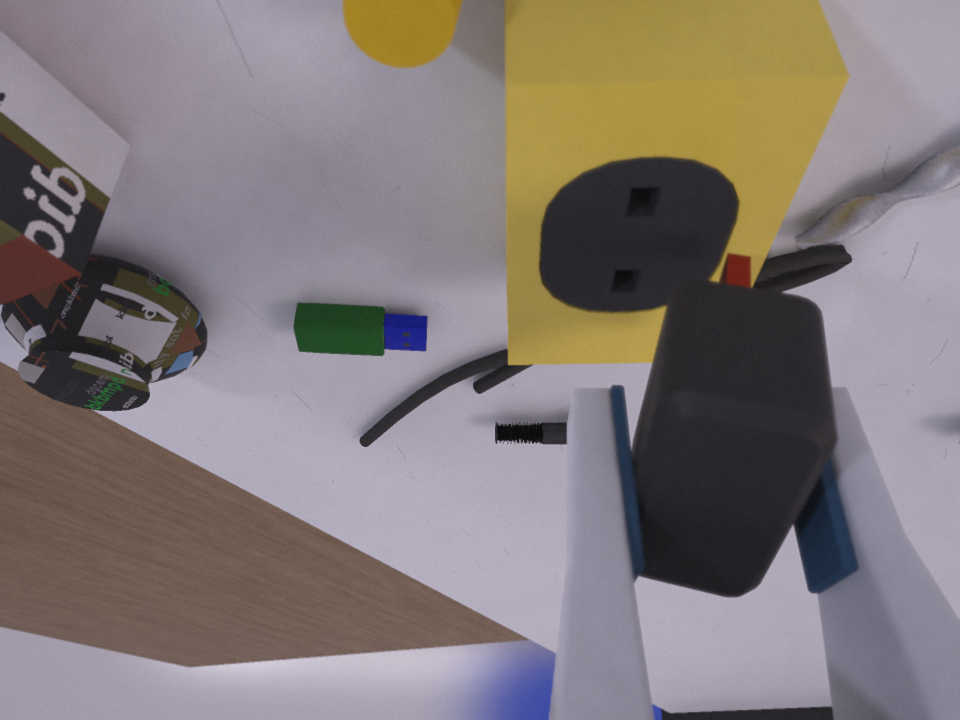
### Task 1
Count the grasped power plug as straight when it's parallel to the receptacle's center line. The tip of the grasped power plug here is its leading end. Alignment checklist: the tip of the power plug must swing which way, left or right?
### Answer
left
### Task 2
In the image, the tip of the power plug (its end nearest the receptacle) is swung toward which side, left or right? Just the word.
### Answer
right
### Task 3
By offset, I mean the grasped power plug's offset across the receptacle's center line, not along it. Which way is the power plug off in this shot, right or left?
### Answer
It's off to the right.
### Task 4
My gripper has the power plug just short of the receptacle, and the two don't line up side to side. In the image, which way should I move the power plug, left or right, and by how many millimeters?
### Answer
Left, 13.2 mm
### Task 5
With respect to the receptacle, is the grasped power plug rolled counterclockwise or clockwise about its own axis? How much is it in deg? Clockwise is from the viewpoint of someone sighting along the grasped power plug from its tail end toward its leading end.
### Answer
clockwise, 1 degree
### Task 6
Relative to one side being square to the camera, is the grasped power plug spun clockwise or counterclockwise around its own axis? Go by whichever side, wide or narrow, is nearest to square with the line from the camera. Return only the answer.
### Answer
clockwise
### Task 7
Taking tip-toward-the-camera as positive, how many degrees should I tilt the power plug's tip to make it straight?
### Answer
19 degrees
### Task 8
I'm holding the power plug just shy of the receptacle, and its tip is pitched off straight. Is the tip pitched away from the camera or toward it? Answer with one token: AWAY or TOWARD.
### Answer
AWAY
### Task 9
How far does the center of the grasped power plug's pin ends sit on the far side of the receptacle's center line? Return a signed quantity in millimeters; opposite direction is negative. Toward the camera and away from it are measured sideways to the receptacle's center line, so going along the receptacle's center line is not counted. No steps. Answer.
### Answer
14.7
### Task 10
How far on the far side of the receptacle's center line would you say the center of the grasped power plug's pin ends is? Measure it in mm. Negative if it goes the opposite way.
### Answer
14.7
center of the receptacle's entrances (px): (633, 245)
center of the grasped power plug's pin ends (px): (719, 314)
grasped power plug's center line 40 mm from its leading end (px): (713, 476)
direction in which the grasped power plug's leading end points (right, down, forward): [0.26, -0.66, 0.71]
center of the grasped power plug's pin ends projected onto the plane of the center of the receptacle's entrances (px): (712, 278)
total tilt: 21 degrees
